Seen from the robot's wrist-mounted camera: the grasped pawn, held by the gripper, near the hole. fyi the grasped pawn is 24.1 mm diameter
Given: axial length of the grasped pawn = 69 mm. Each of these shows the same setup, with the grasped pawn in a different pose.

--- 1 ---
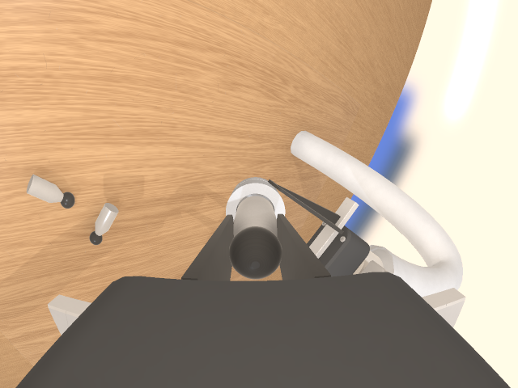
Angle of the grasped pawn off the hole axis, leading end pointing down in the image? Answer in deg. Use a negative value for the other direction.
0
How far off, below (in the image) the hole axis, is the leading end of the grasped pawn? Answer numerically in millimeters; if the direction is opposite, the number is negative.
0
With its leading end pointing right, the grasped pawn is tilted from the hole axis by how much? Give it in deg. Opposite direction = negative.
0
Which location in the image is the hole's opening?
[255, 212]
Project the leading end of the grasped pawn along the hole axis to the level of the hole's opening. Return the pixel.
[255, 212]

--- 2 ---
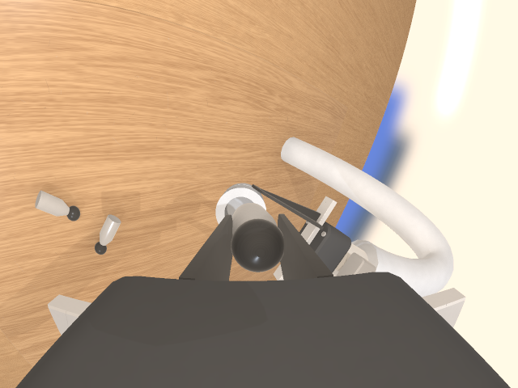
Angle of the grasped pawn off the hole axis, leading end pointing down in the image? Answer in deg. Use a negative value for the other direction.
5
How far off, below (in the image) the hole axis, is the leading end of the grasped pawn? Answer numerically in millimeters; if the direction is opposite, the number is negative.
-1
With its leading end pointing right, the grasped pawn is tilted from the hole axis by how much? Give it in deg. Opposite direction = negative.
-3
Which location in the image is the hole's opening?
[240, 213]
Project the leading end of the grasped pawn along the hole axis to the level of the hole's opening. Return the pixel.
[250, 211]

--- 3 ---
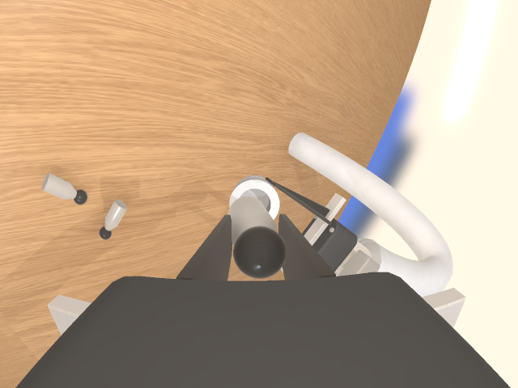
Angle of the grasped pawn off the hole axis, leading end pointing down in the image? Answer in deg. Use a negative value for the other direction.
0
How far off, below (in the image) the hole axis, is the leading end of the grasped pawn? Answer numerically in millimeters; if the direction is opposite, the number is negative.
-1
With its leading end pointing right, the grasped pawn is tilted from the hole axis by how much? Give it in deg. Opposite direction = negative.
-7
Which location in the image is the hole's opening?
[254, 204]
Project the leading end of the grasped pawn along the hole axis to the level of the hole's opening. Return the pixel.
[248, 203]

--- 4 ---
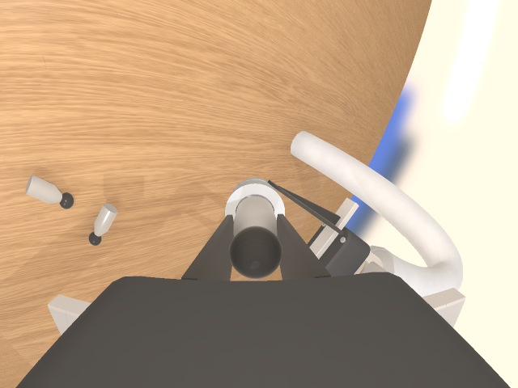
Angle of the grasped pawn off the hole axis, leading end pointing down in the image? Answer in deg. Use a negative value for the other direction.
0
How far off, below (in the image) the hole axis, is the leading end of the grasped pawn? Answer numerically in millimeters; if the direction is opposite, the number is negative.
0
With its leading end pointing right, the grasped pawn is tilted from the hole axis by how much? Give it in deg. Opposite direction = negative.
0
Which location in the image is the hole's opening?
[255, 213]
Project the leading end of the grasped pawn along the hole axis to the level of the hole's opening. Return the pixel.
[255, 213]

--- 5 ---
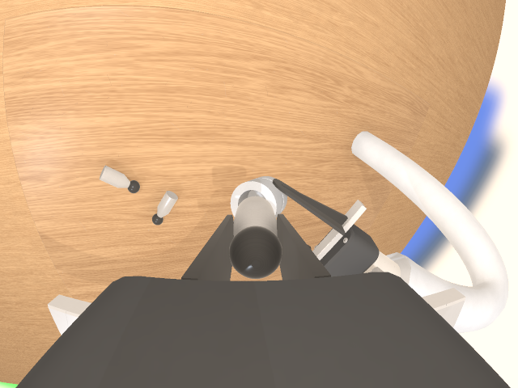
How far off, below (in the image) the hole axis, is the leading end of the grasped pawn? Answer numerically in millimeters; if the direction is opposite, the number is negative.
-3
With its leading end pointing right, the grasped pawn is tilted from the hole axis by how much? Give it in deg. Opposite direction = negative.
-21
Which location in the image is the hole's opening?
[252, 205]
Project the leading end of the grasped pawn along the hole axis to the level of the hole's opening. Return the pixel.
[270, 203]

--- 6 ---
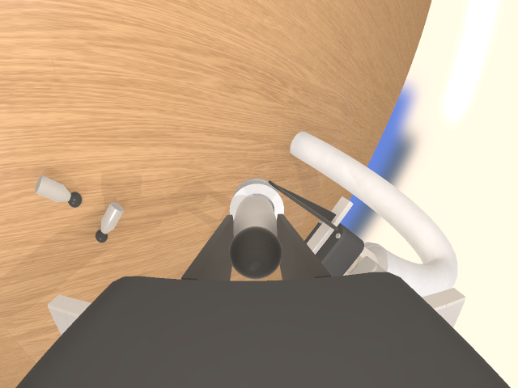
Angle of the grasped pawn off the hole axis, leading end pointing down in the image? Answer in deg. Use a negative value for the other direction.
0
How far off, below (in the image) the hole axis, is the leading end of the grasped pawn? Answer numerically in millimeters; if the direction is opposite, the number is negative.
-3
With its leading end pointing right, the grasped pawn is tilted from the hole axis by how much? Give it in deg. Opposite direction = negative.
0
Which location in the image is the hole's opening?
[256, 210]
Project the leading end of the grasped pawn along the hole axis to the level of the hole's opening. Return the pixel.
[254, 207]

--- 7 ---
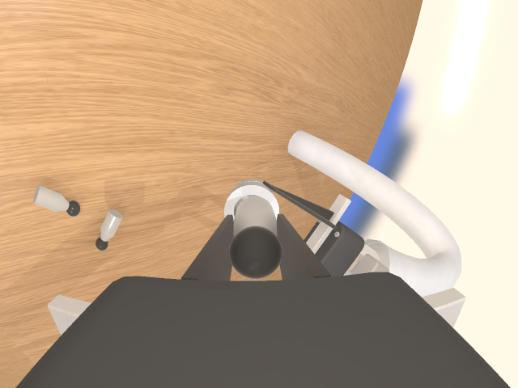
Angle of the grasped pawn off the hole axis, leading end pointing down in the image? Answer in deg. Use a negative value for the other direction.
0
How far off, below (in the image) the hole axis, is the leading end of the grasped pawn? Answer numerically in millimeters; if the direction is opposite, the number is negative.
-3
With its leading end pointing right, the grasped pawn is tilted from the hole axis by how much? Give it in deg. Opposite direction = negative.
0
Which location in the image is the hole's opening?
[251, 212]
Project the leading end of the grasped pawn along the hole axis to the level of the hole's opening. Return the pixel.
[254, 208]

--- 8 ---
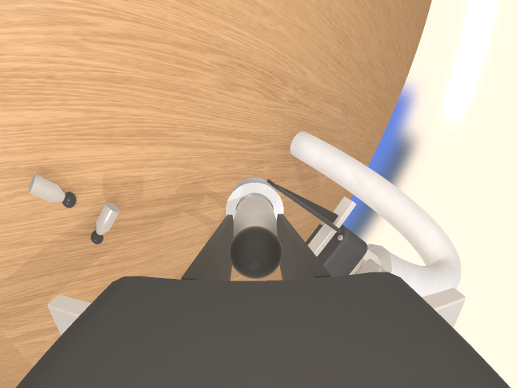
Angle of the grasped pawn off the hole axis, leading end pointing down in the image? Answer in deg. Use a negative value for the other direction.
0
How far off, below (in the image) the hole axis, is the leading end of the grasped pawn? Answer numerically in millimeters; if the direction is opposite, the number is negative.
0
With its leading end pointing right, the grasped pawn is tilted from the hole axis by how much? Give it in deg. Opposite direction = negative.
0
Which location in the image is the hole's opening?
[254, 211]
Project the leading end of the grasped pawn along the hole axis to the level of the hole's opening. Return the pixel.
[254, 211]
